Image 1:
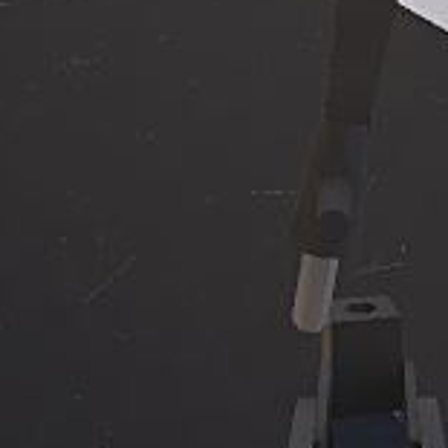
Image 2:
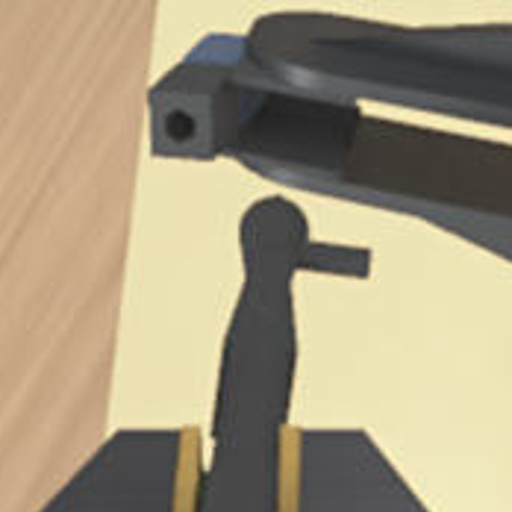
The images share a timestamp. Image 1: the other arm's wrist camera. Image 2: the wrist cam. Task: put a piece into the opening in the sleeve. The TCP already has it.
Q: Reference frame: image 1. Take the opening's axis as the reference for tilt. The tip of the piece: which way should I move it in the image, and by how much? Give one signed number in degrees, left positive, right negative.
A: -10.7°
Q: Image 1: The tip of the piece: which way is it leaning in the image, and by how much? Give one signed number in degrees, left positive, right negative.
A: 10.7°
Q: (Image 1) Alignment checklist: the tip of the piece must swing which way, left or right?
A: right
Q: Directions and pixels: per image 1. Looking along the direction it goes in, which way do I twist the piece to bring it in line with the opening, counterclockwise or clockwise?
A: Twist it 8.1° counterclockwise.
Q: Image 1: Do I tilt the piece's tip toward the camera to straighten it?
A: Yes.
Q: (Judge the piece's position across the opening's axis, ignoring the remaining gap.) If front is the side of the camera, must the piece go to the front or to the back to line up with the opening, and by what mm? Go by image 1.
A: To the back, 13.6 mm.
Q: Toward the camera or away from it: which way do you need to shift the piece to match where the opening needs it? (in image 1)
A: Away
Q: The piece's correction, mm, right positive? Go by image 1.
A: 5.9 mm
